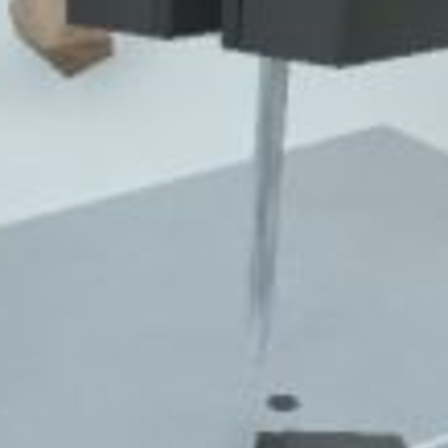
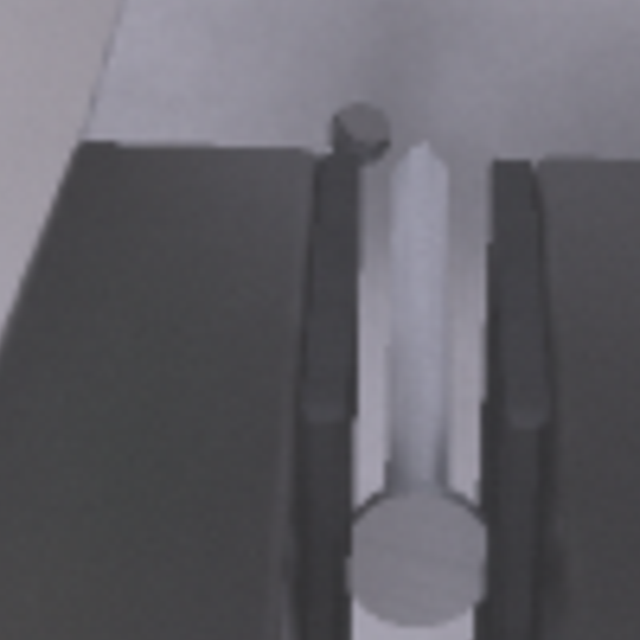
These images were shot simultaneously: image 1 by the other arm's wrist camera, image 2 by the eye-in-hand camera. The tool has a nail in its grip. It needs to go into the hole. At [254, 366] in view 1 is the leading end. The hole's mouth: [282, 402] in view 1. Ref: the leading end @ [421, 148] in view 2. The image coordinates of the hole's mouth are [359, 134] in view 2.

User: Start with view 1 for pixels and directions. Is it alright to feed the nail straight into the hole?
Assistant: Not yet. Swing the nail's tail end 10 degrees towards the camera, pivoting on its leading end. Shift the nail 2.7 mm right and 1.7 mm towards the camera. Then slide it straight in.
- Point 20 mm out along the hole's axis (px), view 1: [296, 192]
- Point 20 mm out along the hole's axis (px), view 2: [308, 237]
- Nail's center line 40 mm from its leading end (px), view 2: [417, 559]
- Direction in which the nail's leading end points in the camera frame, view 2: [-0.07, -0.43, 0.90]
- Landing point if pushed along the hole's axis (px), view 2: [425, 136]
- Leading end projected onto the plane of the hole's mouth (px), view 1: [253, 391]
